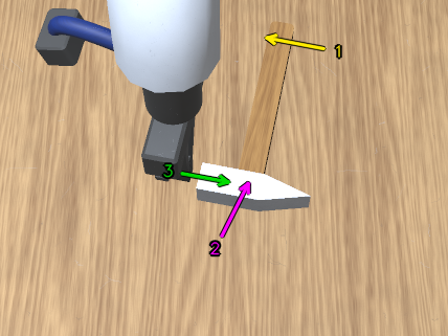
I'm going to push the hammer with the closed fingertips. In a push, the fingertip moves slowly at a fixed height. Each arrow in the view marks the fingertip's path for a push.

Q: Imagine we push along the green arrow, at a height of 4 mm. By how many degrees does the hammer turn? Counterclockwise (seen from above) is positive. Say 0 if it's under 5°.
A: 0
